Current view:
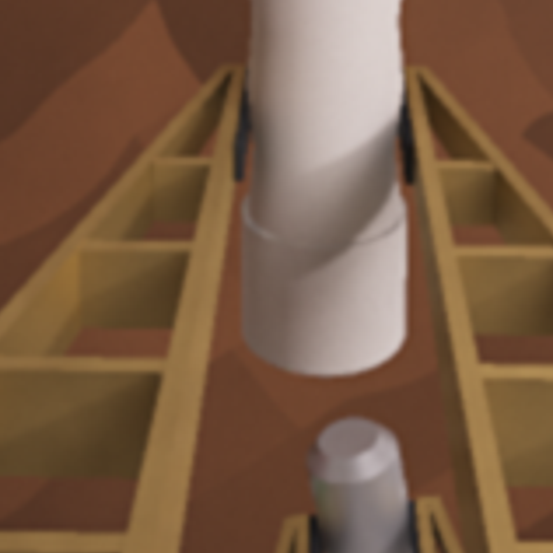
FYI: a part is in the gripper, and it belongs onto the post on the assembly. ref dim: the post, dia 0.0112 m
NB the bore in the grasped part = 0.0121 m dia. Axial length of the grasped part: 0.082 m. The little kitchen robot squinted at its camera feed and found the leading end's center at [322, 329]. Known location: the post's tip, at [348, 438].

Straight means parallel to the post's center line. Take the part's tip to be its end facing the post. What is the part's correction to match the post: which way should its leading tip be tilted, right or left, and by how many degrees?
Right, 10 degrees
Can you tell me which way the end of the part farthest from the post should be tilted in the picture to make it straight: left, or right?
Left
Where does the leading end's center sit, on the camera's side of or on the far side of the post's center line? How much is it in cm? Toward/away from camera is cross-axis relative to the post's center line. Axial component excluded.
Camera's side, 0.3 cm
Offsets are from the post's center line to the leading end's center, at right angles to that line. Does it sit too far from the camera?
No.
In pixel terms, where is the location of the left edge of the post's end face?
[318, 444]
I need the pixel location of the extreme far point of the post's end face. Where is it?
[344, 419]
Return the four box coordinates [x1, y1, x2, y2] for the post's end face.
[318, 418, 378, 458]
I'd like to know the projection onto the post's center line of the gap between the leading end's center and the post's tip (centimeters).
1.7 cm
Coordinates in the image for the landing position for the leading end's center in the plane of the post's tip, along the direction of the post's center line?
[347, 455]
